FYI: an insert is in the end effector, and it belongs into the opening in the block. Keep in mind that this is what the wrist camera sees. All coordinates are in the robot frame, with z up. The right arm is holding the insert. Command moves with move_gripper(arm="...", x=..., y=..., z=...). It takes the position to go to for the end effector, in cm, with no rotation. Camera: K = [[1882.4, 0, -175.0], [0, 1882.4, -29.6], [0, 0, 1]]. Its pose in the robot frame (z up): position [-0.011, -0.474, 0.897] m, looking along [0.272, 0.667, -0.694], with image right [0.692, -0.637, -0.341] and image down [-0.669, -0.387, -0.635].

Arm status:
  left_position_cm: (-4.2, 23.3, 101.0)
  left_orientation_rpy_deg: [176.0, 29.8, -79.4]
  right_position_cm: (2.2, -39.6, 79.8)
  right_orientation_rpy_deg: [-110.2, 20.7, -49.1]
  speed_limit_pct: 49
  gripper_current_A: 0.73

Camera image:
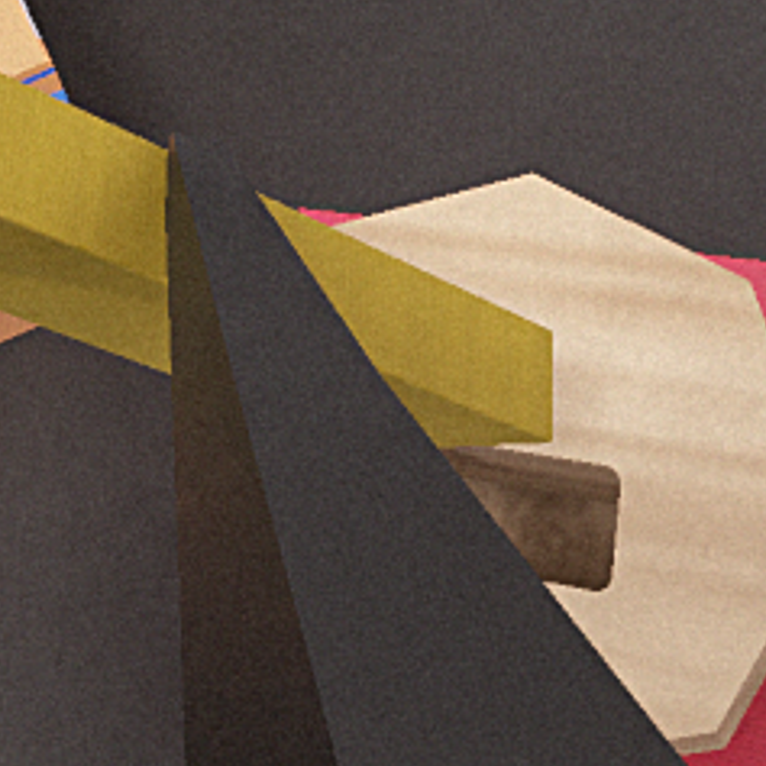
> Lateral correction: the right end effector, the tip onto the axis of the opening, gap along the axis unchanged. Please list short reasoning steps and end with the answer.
Now at (2.2, -39.6, 79.8)
Move by (-0.4, -0.4, -0.2)
x: 2.2 - 0.4 = 1.8
y: -39.6 - 0.4 = -40.0
z: 79.8 - 0.2 = 79.6
Answer: move_gripper(arm="right", x=1.8, y=-40.0, z=79.6)
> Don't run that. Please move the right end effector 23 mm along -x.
move_gripper(arm="right", x=-0.1, y=-39.6, z=79.8)
